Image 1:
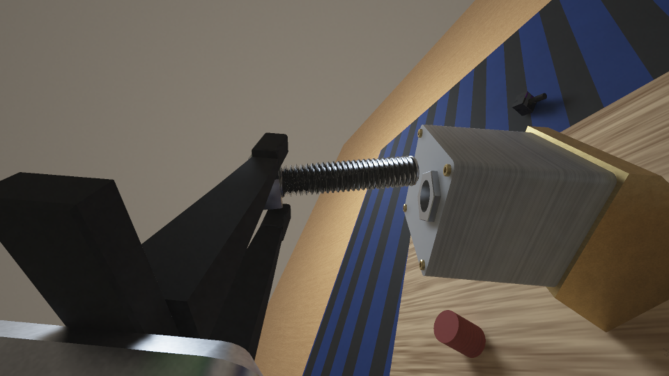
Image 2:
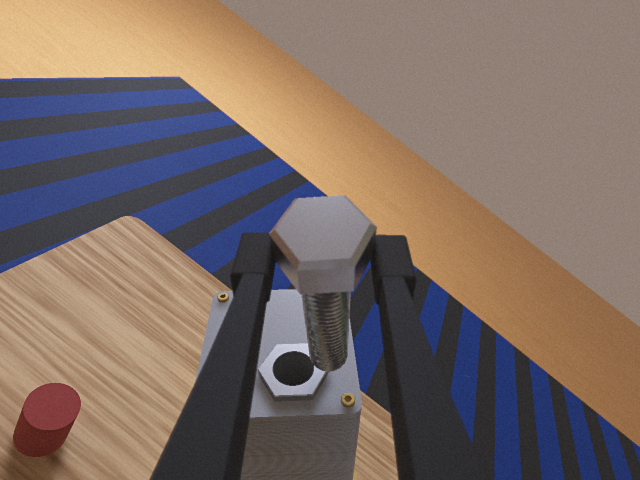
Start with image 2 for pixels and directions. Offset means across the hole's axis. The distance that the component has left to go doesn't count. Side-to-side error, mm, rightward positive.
14.6 mm

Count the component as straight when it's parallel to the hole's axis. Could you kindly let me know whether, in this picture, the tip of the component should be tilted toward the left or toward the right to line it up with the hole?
The tip should be tilted toward the left.

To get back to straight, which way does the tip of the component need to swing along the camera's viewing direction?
Toward the camera
